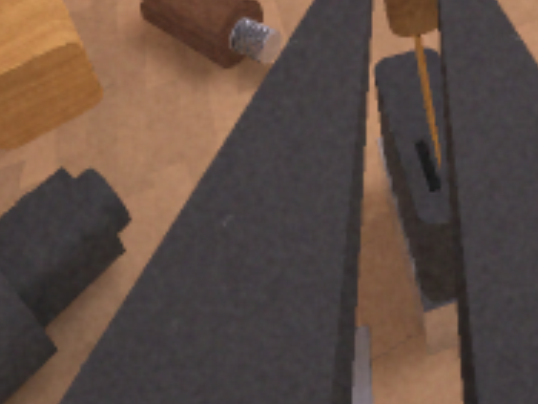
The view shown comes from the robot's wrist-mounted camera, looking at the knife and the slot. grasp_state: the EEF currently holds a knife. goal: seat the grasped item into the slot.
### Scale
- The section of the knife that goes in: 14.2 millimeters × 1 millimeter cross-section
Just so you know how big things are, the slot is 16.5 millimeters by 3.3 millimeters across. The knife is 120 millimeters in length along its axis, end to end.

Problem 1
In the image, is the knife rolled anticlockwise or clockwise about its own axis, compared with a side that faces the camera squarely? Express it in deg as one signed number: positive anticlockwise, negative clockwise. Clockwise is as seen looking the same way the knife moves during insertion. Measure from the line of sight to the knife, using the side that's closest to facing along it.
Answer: 4
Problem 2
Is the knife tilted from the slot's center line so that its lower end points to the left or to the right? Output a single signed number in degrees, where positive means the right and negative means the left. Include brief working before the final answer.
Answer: Lower end at [435, 148]
50 mm back along its center line: [412, 10]
If it were straight, that would be at [429, 25]
The difference has a component of 15.6 px to the left
At about 4.09 px/mm, that's 15.6 / 4.09 = 3.8 mm
Its back end leans asin(3.8 / 50) = 4° that way, so its lower end points to the right
Answer: 4
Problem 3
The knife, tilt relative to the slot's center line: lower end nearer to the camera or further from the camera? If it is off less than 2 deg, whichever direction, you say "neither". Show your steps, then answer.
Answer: If it were straight, the knife would be seen about 33° from end-on
It's seen about 40° from end-on
Its back end leans 40 - 33 = 7° further from the camera, so its lower end points nearer to the camera
Answer: Nearer
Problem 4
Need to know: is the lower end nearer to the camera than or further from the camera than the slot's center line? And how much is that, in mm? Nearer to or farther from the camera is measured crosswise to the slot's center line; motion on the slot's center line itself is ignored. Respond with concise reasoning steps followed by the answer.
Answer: Lower end at [435, 148], slot at [427, 164]
Gap along the axis ≈ 14.4 mm
Pushed straight in, it lands at [437, 178]
Its miss has a component of 14.5 px nearer to the camera
Scale that way ≈ 3.21 px/mm
Offset = 14.5 / 3.21 = 4.5 mm
Answer: 4.5 mm nearer
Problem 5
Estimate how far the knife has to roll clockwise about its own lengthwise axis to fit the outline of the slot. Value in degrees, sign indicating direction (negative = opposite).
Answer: -5
